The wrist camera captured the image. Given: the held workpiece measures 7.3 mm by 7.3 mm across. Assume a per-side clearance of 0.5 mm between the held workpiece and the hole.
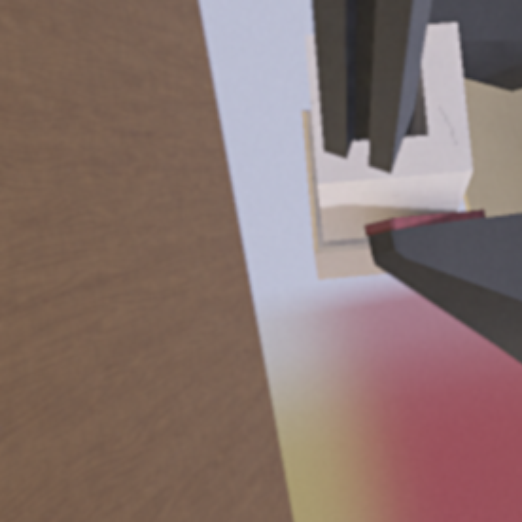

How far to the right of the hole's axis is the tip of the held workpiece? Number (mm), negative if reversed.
-1.8
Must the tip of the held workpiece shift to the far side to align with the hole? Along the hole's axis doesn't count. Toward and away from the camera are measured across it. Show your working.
Tip at (368, 130), hole at (388, 102)
Gap along the axis ≈ 11.9 mm
Pushed straight in, it lands at (367, 159)
Its miss has a component of 57.8 px to the near side
Scale that way ≈ 8.72 px/mm
Offset = 57.8 / 8.72 = 6.6 mm
So: Yes
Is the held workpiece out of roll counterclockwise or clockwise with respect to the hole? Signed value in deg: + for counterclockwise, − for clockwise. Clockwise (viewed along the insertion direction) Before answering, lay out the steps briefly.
Across its tip, its midline runs from (334, 118) to (402, 141)
Matched to the hole, that would run from (333, 133) to (404, 127)
So it's rolled about 24° clockwise
So: -24
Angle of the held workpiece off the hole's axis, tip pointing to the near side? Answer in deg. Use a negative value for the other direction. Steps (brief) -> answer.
If it were straight, the held workpiece would be seen about 16° from end-on
It's seen about 16° from end-on
Its back end leans 16 - 16 = 0°
So: 0
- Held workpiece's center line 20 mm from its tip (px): (371, 68)
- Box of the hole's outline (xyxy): [348, 64, 428, 140]
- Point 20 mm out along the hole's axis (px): (393, 42)
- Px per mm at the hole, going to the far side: 8.7
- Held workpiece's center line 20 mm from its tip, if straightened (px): (371, 68)
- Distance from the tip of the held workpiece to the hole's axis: 6.9 mm
